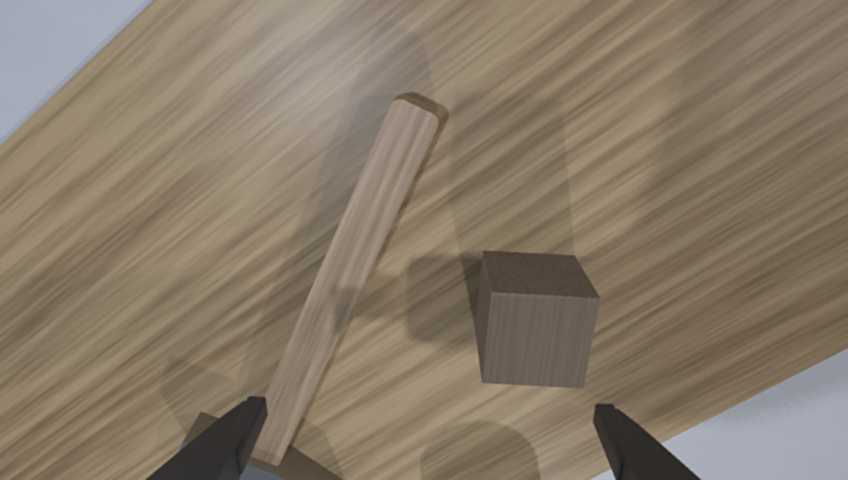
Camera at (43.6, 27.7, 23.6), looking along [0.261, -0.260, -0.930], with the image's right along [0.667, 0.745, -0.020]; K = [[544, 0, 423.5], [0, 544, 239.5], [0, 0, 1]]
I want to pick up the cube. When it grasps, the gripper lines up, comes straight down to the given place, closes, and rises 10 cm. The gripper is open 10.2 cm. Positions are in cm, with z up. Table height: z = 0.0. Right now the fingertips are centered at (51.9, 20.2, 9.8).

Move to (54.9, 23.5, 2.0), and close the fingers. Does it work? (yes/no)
yes

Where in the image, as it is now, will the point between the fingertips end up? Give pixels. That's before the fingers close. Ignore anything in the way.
(531, 297)

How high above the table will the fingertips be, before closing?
2.0 cm

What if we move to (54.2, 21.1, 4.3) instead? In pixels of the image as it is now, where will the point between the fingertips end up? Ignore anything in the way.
(485, 344)

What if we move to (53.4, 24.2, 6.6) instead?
(543, 316)
